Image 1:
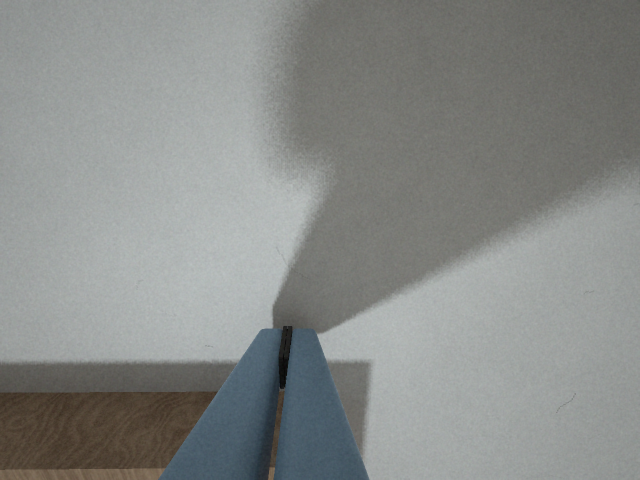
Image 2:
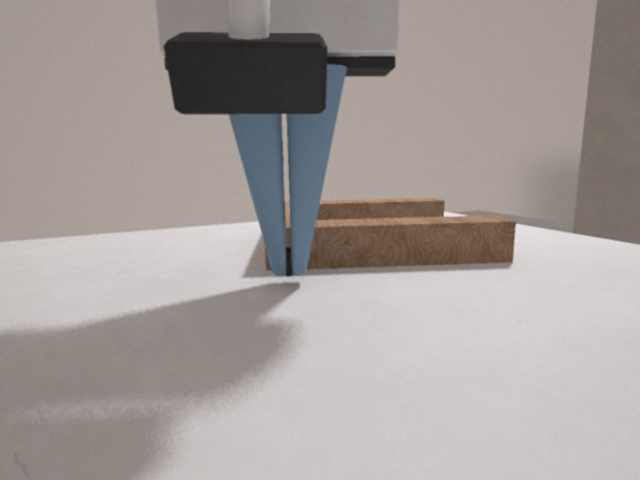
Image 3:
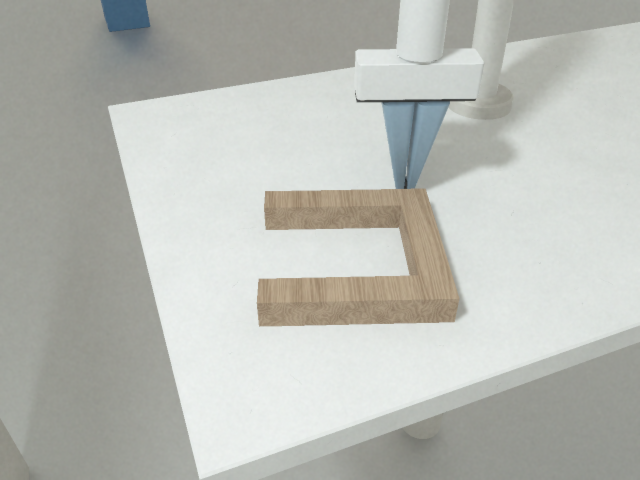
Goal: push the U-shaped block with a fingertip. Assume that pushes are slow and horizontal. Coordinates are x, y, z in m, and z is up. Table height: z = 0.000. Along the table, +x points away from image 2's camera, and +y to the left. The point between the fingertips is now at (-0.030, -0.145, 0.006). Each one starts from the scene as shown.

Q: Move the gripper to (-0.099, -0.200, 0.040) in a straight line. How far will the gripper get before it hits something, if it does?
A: All the way

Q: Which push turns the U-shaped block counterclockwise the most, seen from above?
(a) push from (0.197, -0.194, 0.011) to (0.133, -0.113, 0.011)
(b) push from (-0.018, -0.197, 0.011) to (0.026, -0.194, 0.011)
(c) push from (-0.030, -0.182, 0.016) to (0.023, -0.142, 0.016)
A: (a)

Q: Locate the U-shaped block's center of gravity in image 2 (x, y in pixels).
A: (351, 226)

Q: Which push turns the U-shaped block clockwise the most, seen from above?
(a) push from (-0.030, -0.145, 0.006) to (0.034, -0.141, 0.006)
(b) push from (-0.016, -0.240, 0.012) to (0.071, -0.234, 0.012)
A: (a)

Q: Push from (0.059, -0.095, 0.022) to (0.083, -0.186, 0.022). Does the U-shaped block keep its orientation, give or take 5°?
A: Yes

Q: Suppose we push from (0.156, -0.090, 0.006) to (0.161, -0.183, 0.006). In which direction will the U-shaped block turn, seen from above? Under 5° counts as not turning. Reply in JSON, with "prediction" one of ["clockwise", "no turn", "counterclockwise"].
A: {"prediction": "clockwise"}

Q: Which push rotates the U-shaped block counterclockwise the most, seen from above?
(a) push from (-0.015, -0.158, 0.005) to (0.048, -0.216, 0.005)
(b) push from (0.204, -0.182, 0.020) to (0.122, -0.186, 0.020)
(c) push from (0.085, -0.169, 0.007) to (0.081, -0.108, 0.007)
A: (a)

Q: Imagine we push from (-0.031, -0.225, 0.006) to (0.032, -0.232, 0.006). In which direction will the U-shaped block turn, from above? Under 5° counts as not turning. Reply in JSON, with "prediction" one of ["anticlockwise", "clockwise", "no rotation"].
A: {"prediction": "anticlockwise"}

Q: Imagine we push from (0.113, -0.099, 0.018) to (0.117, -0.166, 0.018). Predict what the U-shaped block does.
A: It slides, and turns clockwise by about 15° (seen from above).

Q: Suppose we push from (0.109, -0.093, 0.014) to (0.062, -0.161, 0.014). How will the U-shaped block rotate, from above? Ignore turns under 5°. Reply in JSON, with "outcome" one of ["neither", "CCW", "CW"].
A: {"outcome": "CCW"}
